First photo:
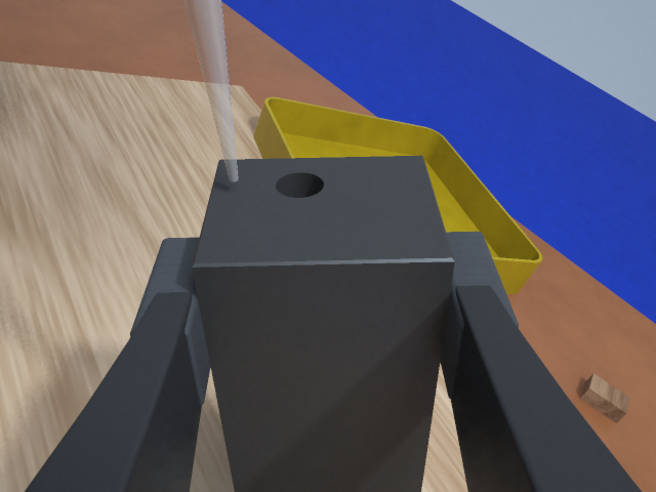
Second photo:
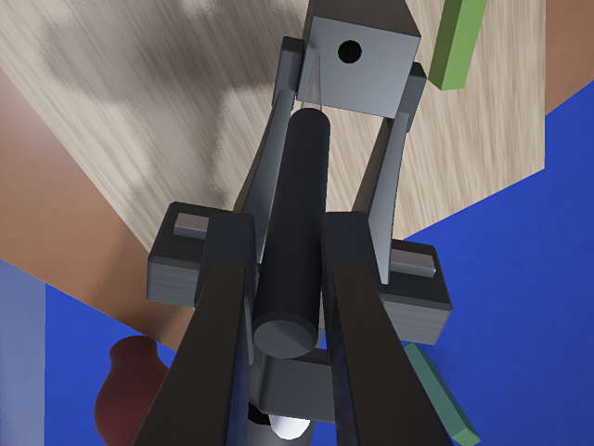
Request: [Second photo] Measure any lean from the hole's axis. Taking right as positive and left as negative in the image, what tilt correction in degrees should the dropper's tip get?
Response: -3°
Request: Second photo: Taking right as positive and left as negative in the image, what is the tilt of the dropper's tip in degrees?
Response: 3°
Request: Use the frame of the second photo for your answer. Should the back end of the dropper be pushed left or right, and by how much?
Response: Right, 3°
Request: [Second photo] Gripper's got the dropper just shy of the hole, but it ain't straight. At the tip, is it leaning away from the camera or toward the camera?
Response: Toward
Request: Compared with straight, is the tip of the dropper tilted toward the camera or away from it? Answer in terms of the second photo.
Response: The tip is tilted 2° toward the camera.
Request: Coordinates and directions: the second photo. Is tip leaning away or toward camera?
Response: toward
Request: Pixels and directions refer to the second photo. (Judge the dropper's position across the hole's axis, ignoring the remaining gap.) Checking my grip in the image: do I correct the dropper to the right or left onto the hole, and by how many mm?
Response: Right, 11.8 mm
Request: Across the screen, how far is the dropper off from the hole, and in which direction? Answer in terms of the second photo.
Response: 11.8 mm to the left
